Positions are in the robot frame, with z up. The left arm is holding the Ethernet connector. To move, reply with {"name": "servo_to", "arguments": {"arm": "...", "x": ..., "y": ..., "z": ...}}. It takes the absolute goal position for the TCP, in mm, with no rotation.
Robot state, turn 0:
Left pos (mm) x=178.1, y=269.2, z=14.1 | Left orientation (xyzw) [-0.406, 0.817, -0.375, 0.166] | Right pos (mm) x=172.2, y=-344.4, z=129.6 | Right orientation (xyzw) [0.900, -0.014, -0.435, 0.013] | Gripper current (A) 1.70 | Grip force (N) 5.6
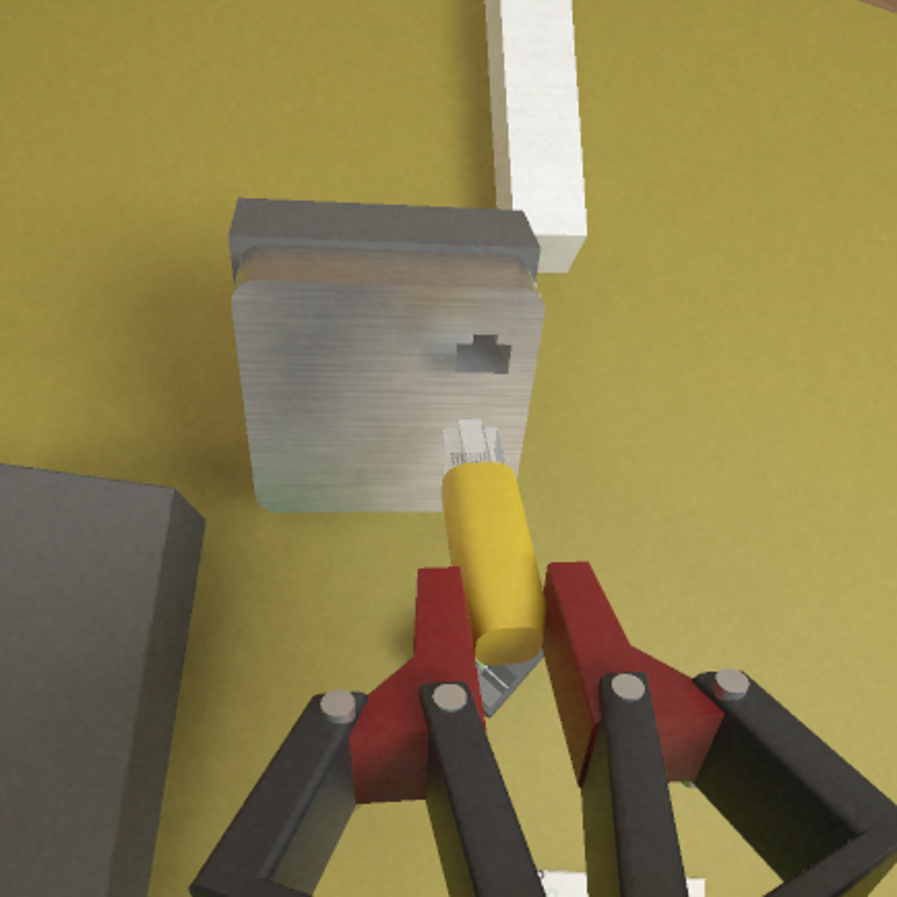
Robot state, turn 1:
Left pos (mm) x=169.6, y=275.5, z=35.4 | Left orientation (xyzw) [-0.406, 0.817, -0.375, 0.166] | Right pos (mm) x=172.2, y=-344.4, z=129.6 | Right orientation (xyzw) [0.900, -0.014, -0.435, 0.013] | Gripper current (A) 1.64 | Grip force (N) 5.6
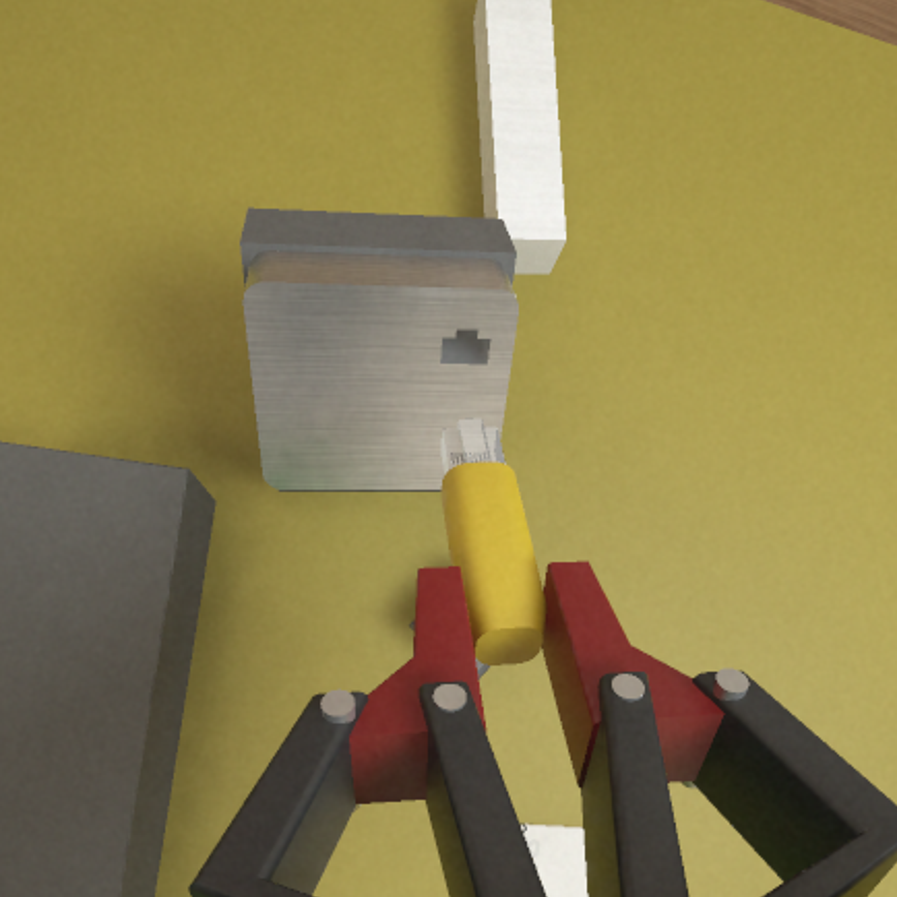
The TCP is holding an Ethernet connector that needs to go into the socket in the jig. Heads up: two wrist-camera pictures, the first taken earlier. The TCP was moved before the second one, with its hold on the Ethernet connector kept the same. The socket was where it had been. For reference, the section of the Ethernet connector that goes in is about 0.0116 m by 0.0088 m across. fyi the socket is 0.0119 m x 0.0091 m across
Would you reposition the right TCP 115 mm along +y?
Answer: {"name": "servo_to", "arguments": {"arm": "right", "x": 172.2, "y": -229.4, "z": 129.6}}
